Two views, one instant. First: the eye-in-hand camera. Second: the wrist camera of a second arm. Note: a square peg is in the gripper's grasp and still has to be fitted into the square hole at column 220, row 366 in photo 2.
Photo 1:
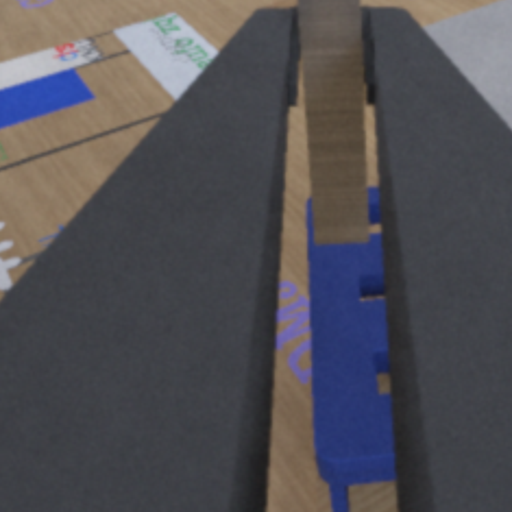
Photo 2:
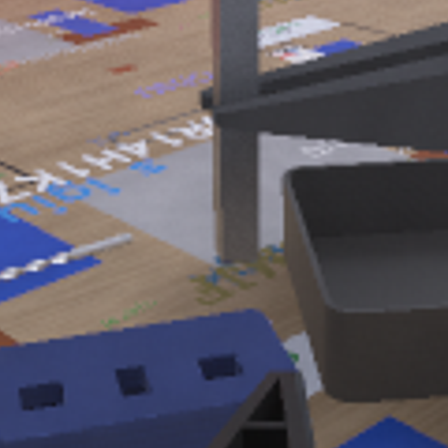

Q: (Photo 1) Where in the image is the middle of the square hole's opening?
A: [403, 367]

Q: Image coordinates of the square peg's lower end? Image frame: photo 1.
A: [341, 228]

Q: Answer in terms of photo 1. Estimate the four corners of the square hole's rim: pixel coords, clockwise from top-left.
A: [374, 350], [426, 344], [434, 385], [378, 392]

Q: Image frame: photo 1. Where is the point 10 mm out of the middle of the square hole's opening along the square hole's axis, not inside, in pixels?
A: [401, 331]

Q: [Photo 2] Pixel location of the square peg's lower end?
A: [236, 255]

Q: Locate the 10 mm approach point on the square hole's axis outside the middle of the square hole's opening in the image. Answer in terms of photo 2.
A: [219, 336]

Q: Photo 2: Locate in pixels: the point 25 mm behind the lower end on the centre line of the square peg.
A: [235, 165]

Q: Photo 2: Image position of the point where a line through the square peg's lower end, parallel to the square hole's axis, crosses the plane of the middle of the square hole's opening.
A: [239, 382]

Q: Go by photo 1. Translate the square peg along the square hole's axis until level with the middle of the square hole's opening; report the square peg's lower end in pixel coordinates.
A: [356, 384]

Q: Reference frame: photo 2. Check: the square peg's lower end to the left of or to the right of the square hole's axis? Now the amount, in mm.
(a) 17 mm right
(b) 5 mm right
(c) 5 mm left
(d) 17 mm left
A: b

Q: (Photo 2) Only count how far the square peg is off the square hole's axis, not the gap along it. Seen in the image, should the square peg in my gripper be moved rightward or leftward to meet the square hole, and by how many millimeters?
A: Leftward, 5 mm

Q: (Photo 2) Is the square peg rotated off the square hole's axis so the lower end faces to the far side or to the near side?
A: Near side

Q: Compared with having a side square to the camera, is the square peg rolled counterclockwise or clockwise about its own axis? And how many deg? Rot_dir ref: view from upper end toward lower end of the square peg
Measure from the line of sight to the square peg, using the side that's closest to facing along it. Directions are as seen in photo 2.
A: Unclear from this view: probably between 4° counterclockwise and 51° counterclockwise. I'd look again from closer, or from another side.

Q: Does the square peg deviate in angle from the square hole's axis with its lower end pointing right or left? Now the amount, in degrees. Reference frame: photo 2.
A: 1° left

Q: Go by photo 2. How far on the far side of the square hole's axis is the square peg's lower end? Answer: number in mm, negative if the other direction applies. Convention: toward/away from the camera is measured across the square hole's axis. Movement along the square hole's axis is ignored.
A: -9

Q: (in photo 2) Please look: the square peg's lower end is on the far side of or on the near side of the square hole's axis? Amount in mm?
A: 9 mm to the near side
